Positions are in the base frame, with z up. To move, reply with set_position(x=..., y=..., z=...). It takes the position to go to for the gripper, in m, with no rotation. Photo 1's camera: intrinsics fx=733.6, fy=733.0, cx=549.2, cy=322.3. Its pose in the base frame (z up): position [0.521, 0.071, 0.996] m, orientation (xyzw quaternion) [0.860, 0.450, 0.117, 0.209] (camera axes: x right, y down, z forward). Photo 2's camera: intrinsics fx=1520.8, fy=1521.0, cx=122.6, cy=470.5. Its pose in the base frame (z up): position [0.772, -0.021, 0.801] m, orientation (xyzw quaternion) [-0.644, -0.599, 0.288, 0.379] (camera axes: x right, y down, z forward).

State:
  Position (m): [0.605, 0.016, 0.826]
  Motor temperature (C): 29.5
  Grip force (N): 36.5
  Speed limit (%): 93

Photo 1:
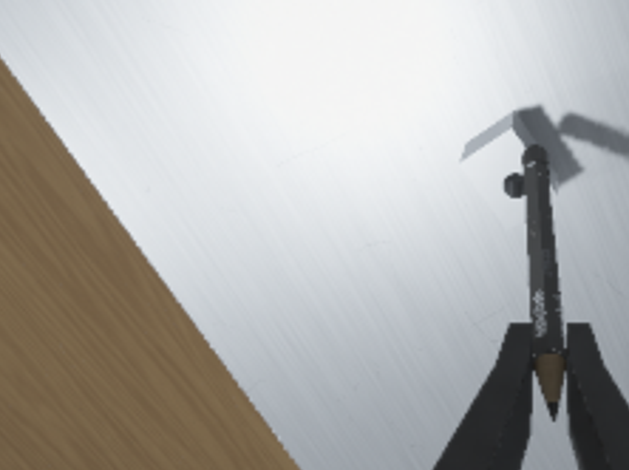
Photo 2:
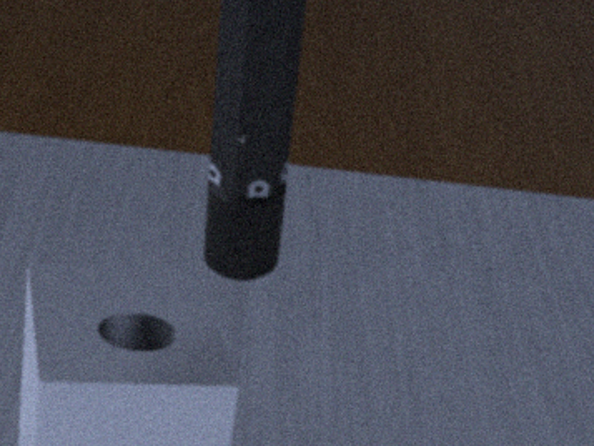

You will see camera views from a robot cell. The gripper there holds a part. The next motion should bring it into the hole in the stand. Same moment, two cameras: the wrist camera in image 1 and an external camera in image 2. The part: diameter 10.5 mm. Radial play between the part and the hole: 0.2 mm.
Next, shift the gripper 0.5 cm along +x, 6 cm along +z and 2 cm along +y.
set_position(x=0.610, y=0.036, z=0.886)
